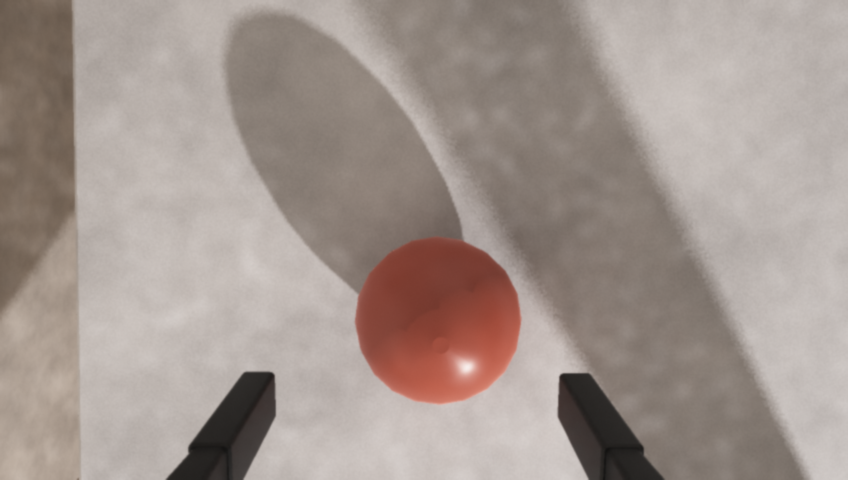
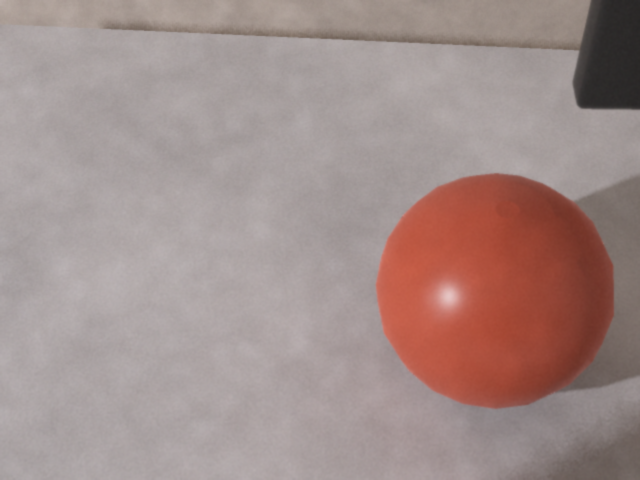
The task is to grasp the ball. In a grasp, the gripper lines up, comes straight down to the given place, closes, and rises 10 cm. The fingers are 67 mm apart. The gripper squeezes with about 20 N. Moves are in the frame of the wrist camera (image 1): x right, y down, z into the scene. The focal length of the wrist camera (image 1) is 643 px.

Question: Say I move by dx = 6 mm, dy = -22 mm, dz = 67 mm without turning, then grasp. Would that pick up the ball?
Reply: No.

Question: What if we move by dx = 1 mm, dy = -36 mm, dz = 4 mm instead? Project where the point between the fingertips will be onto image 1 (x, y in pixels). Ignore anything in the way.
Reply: (423, 244)
